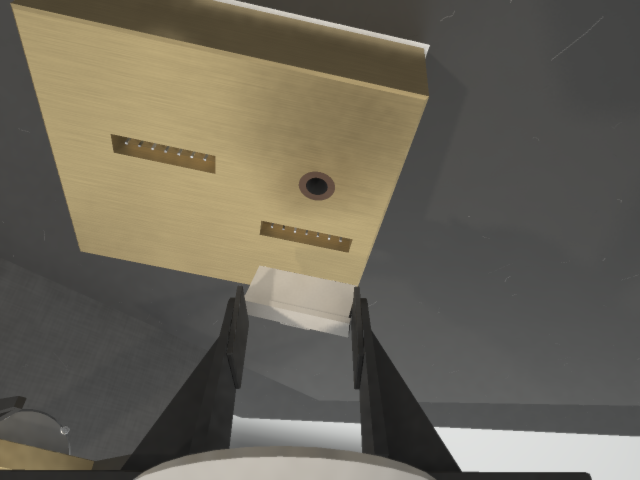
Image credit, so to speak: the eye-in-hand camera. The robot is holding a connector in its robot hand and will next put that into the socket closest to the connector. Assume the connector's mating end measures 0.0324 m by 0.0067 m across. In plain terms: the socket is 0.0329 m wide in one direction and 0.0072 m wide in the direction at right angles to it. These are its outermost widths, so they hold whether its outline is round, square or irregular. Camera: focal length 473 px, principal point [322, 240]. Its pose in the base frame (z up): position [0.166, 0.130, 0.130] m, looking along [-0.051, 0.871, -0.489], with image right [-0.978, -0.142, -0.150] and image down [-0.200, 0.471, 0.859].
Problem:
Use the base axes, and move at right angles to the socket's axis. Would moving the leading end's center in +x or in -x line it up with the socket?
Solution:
+x

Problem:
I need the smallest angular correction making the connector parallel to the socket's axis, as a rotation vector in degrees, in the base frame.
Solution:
[1, -8, -2]

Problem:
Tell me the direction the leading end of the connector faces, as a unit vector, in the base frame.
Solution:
[-0.15, 0.24, -0.96]

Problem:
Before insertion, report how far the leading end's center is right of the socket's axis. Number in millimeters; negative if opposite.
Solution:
3.4

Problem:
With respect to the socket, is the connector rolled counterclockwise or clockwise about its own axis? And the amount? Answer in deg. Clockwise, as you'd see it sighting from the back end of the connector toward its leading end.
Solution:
10° counterclockwise

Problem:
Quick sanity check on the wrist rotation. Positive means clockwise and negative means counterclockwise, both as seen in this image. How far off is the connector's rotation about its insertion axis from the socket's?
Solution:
-10°

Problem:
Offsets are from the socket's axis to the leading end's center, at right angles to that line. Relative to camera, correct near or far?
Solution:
Far

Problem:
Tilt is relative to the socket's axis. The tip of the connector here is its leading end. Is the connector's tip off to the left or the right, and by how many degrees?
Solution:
The right, 9°

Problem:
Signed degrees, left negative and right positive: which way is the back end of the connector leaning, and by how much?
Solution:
-9°

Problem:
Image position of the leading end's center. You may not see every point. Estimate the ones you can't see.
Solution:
[307, 281]

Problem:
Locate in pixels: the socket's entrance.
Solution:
[305, 237]

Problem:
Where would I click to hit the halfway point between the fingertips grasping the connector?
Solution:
[299, 305]

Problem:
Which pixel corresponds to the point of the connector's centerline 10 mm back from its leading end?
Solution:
[298, 305]

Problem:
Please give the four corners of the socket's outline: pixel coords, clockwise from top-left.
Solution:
[261, 220], [352, 239], [348, 252], [259, 234]

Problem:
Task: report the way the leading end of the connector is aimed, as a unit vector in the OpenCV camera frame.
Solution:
[0.25, -0.68, 0.68]

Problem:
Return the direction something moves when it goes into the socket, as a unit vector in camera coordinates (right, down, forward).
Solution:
[0.11, -0.70, 0.70]

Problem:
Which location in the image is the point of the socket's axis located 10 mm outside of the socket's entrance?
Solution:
[301, 257]

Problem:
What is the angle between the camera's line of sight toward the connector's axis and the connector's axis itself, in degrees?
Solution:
52

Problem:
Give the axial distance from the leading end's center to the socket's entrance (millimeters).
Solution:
21.2

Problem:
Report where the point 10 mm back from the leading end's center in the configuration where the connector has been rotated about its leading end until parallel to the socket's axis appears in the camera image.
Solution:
[303, 306]

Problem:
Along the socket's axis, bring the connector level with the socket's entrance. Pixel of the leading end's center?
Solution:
[315, 235]
